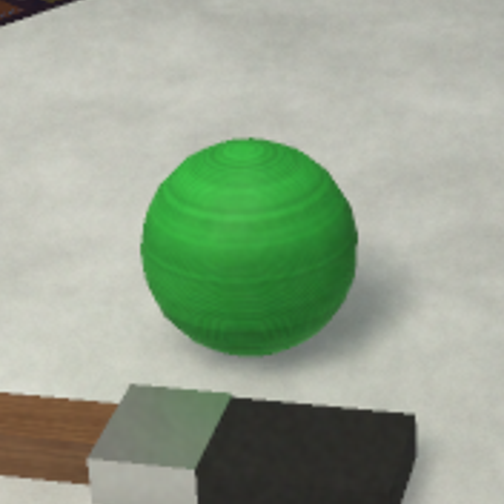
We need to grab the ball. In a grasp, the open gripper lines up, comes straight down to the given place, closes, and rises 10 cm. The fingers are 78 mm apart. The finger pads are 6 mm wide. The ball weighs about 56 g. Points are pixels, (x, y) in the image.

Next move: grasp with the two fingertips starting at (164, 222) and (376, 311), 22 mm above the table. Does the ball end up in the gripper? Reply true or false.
true
